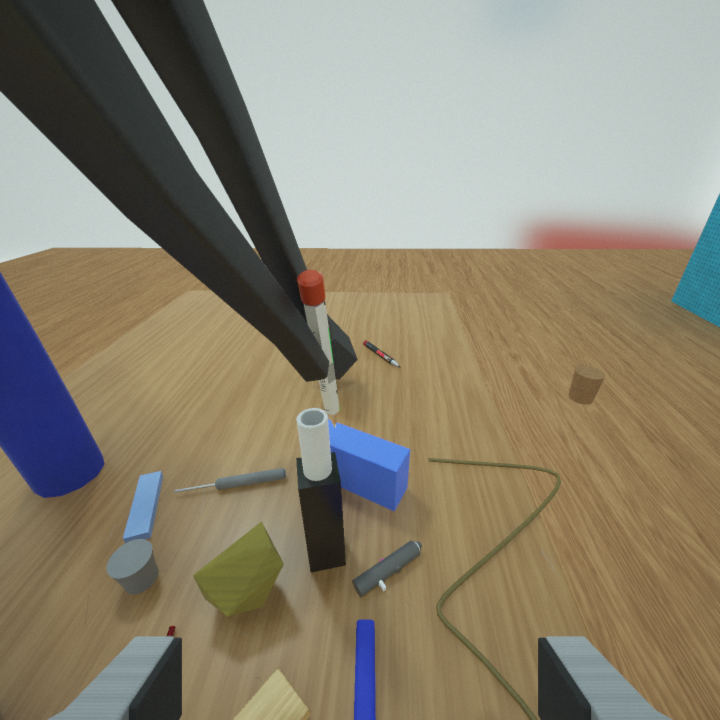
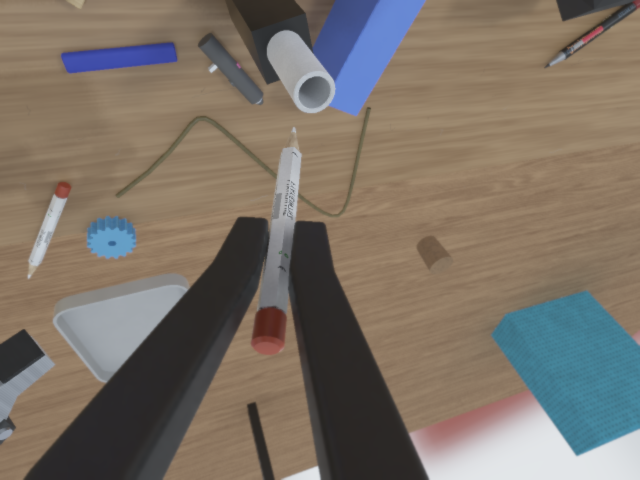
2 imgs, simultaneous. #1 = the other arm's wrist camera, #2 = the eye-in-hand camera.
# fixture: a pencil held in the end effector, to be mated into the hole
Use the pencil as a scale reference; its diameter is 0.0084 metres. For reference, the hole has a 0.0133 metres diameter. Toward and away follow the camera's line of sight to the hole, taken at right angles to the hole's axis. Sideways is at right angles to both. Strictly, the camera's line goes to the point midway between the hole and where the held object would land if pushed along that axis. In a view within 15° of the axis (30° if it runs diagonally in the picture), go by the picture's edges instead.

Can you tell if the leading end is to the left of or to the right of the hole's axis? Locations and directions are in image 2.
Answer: Left

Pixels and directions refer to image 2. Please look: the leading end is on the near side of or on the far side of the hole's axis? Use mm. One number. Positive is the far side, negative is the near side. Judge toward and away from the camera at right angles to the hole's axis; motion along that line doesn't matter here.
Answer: +7.6

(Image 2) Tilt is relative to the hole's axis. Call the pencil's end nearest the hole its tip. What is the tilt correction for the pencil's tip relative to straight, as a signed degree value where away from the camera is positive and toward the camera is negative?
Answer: -10.6°

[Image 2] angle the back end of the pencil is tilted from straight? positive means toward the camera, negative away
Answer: +10.6°

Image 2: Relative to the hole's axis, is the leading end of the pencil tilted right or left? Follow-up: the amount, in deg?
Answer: Right, 18.0 deg

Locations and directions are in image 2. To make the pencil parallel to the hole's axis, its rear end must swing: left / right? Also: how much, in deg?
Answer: Right, 18.0 deg

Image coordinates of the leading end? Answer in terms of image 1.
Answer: (335, 427)

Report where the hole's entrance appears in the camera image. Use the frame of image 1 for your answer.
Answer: (312, 417)

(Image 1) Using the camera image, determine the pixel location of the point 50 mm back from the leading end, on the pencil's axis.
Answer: (325, 370)

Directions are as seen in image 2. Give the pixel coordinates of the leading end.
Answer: (294, 128)

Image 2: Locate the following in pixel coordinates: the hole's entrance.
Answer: (314, 93)

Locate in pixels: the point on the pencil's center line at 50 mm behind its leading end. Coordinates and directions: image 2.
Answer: (284, 210)

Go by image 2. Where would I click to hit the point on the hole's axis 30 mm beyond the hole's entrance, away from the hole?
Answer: (342, 134)

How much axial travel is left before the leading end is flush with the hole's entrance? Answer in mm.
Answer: 0.7 mm

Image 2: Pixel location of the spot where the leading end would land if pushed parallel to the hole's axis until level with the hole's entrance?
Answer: (293, 127)

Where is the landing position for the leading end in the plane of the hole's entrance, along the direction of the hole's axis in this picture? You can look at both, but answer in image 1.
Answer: (335, 428)

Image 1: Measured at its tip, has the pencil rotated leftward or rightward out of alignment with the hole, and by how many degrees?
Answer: Rightward, 3.6°

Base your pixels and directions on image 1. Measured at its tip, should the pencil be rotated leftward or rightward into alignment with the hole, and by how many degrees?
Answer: Leftward, 3.6°
